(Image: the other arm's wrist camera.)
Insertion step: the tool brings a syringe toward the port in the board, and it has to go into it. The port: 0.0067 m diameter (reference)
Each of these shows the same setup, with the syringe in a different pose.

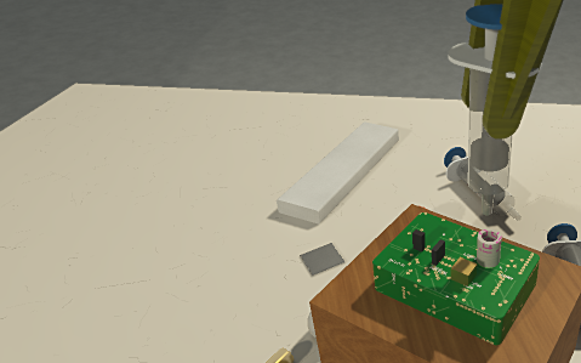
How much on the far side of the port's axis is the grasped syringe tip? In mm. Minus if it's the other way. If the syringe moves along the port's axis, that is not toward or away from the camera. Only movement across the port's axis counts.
3.6
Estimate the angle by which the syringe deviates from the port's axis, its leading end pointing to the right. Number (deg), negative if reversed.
0
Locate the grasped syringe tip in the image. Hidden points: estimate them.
(486, 211)
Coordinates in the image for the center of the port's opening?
(489, 236)

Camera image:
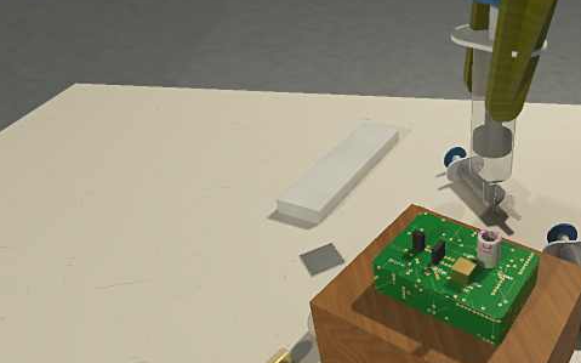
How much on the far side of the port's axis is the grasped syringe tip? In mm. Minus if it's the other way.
0.3
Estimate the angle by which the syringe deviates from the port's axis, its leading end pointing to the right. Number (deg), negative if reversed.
0
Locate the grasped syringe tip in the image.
(488, 202)
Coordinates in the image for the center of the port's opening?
(489, 236)
